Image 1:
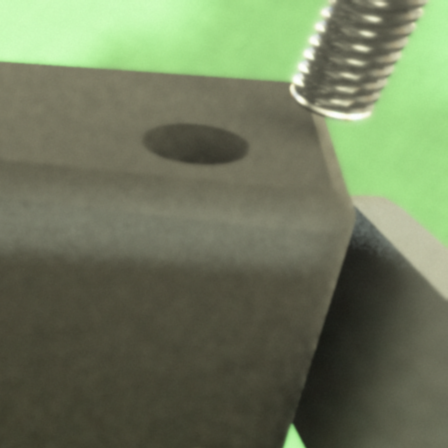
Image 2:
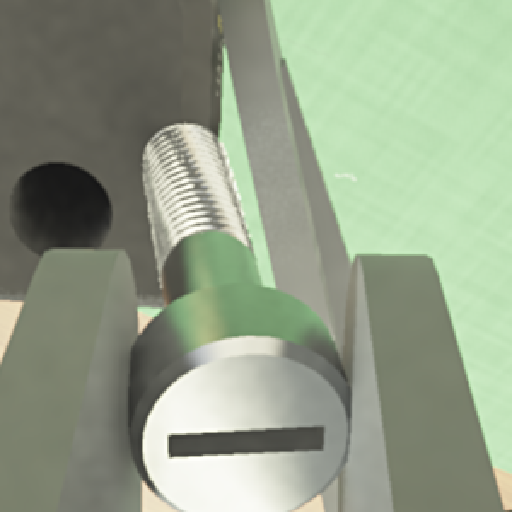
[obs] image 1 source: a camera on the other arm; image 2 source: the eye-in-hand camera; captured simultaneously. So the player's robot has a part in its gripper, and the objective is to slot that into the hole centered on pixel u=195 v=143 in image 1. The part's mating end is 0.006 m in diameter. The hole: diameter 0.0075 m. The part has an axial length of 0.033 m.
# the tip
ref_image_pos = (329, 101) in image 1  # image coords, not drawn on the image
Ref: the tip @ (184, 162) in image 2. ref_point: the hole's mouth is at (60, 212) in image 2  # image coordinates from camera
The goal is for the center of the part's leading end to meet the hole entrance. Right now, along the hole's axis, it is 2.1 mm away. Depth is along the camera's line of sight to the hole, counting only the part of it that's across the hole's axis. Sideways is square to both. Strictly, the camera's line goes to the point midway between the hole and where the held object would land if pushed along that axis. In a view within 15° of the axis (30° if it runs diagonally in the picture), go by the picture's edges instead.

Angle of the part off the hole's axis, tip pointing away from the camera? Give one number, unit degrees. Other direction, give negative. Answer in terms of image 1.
6
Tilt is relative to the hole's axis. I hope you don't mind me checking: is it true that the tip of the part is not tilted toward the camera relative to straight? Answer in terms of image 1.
Yes
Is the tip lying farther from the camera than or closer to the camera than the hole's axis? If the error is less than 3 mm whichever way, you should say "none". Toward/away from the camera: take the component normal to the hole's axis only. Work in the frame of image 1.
Farther
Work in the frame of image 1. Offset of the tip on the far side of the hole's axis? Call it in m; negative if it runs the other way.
0.0059
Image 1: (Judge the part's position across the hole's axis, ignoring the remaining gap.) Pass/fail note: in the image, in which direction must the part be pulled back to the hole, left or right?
Left
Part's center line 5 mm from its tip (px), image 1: (360, 34)
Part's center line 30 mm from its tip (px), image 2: (237, 403)
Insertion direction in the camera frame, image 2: [0.00, -0.50, 0.86]
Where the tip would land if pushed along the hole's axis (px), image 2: (185, 153)
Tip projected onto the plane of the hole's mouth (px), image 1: (322, 129)
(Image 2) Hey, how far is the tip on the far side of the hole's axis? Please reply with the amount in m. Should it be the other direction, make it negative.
-0.0071
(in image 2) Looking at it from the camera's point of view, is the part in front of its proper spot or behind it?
front
